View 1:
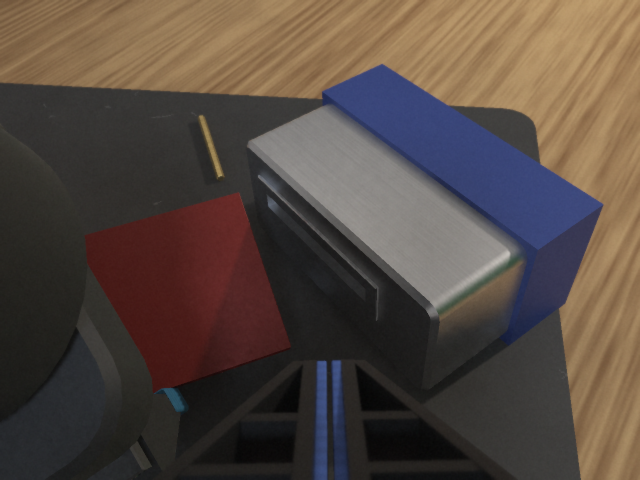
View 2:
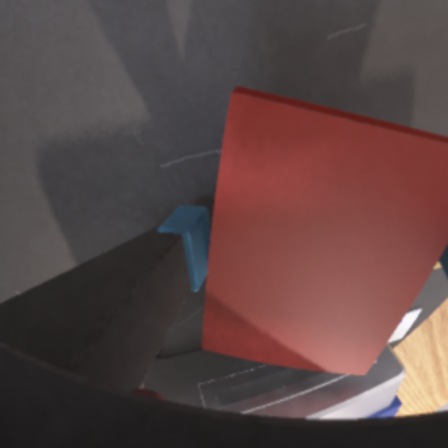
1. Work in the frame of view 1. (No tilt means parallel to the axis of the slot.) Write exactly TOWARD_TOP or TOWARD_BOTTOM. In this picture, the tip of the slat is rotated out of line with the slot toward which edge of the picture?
TOWARD_BOTTOM
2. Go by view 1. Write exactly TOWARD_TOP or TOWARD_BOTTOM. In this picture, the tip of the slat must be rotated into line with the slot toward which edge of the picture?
TOWARD_TOP
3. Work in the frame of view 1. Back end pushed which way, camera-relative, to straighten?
Toward the camera.
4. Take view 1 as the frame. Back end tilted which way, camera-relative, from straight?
Away from the camera.
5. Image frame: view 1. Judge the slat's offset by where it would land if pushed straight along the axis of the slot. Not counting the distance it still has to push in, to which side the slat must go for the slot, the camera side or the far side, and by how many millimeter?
To the far side, 1.6 mm.
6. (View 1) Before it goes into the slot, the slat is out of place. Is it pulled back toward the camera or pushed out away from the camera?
Pulled back
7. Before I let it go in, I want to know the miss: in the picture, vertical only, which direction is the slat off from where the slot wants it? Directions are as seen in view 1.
Up
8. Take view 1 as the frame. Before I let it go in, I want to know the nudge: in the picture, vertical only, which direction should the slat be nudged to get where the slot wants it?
Down
